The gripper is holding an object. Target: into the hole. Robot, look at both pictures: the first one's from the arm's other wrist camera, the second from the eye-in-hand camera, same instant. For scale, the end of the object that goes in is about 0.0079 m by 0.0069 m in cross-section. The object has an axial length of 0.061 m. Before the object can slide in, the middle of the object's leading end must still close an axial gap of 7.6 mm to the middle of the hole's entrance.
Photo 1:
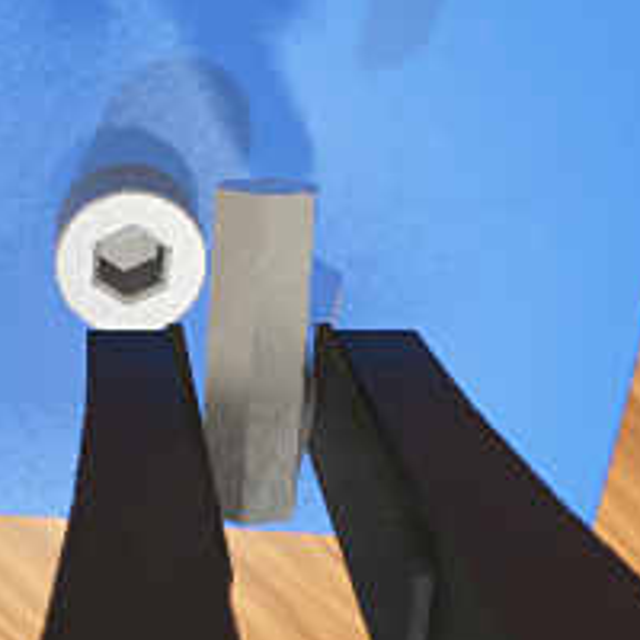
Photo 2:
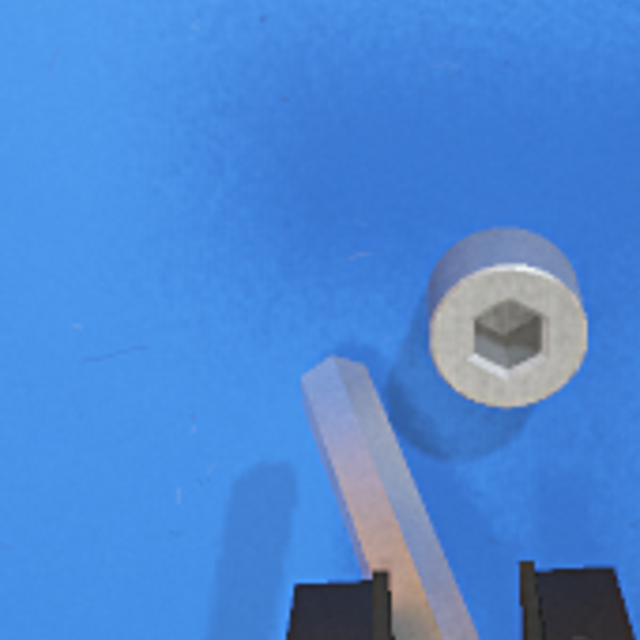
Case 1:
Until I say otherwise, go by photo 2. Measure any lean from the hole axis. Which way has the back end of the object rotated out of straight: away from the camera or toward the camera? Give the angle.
Away from the camera, 8°
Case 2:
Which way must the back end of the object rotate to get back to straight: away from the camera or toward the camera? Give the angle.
Toward the camera, 8°
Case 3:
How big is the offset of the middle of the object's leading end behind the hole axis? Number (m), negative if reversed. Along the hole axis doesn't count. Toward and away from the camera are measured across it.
+0.001
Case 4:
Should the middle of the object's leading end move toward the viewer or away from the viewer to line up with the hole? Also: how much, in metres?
0.001 m toward
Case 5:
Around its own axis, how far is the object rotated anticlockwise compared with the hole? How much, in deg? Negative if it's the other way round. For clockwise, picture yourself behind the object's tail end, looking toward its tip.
+4
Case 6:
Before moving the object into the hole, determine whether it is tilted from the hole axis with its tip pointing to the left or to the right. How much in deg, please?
14 degrees left
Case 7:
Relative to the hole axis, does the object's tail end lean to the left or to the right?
right
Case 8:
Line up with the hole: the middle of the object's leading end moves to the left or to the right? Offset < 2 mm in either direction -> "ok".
right
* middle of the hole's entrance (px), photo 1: (131, 265)
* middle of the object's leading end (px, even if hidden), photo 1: (309, 289)
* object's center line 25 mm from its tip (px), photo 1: (289, 347)
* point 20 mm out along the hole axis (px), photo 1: (141, 335)
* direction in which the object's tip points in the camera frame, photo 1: [0.23, -0.30, 0.93]
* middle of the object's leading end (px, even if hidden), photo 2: (333, 383)
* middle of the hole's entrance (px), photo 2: (508, 339)
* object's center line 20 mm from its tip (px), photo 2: (379, 502)
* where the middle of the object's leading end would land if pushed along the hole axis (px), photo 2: (335, 350)
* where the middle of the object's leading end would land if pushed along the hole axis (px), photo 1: (299, 264)
